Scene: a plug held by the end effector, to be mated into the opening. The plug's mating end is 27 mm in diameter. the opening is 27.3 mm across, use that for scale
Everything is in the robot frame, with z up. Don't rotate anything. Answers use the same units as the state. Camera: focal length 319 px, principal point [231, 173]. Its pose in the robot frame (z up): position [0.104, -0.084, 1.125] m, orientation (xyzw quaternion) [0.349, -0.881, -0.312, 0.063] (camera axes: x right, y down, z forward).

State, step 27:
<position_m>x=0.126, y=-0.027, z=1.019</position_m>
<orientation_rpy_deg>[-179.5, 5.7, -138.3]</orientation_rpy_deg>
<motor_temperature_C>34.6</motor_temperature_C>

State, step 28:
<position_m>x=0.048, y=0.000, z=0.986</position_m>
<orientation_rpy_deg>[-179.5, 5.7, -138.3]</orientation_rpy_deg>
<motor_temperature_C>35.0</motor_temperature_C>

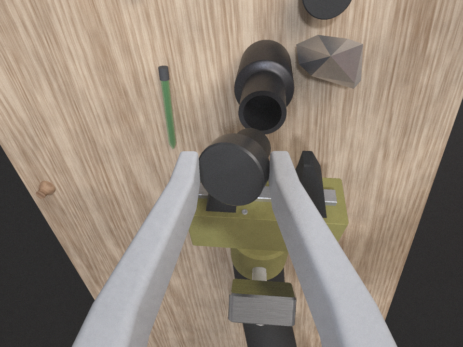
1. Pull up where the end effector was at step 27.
x=0.126, y=-0.027, z=1.019

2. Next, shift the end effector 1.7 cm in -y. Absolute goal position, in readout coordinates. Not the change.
x=0.048, y=-0.017, z=0.986

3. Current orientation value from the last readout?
[-179.5, 5.7, -138.3]

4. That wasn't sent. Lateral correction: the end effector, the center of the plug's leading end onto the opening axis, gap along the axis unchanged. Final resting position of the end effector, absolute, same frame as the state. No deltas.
x=0.047, y=-0.007, z=0.986
